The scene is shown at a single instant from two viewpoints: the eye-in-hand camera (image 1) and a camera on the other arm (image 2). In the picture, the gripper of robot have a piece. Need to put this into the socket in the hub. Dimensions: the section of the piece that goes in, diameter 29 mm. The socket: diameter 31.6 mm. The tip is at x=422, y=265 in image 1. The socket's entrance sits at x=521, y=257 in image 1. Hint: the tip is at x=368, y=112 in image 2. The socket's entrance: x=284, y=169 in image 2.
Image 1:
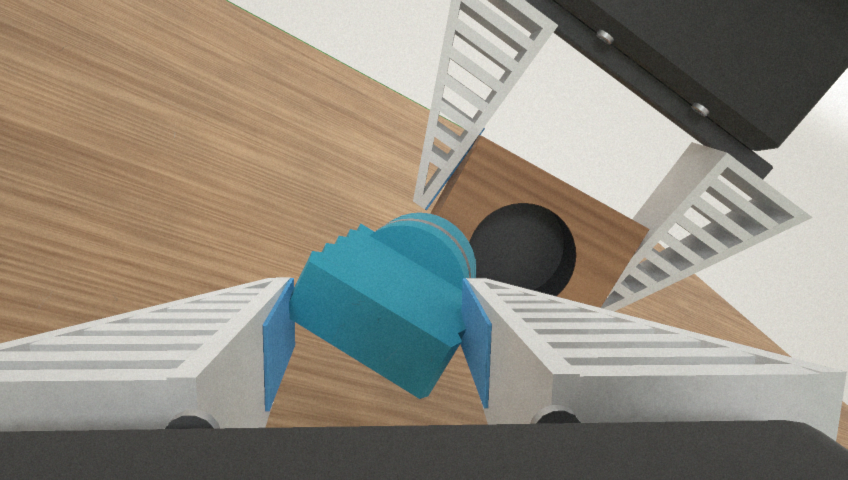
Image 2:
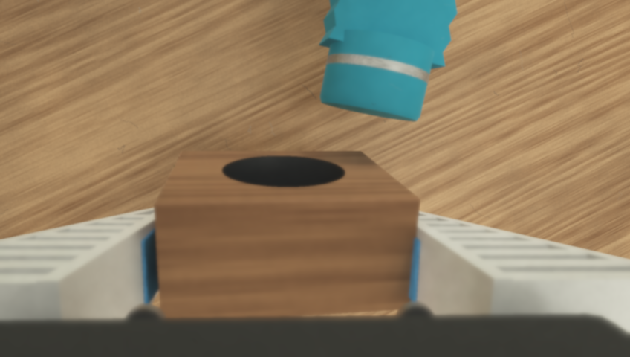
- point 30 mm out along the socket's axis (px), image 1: x=541, y=284
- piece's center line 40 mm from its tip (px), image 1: x=377, y=315
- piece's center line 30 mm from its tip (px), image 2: x=390, y=5
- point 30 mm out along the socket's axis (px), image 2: x=286, y=48
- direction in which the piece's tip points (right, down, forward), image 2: [-0.20, 0.97, 0.11]
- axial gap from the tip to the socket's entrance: 13.5 mm
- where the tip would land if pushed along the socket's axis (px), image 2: x=365, y=157
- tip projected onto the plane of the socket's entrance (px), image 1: x=422, y=254
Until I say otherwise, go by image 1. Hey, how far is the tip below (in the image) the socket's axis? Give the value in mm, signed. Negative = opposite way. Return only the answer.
-0.8
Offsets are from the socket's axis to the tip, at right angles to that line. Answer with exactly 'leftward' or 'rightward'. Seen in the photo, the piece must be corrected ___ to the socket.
rightward
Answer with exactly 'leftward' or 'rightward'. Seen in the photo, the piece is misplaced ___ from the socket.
leftward
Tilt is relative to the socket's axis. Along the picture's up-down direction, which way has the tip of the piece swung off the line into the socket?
Upward
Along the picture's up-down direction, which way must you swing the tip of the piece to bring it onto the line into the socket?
Downward
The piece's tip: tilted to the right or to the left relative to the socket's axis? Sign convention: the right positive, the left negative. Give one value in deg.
13
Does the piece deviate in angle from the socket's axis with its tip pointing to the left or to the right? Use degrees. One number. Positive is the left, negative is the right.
-13
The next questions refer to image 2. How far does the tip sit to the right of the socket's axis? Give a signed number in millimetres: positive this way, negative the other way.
22.1
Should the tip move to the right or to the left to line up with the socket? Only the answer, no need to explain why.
left
